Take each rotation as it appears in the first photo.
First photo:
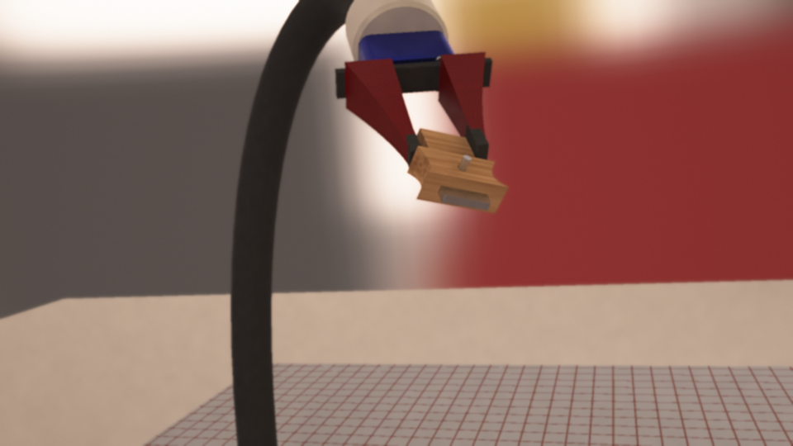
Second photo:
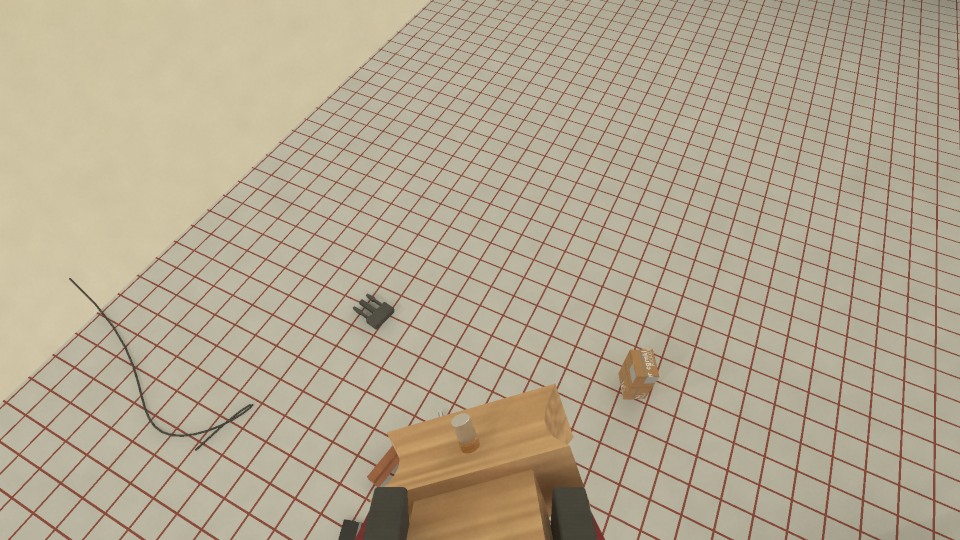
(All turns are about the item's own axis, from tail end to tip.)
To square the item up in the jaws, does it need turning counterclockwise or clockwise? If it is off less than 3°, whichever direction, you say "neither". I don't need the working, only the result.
Counterclockwise

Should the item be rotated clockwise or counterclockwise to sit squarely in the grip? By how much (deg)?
Counterclockwise, 19.0°
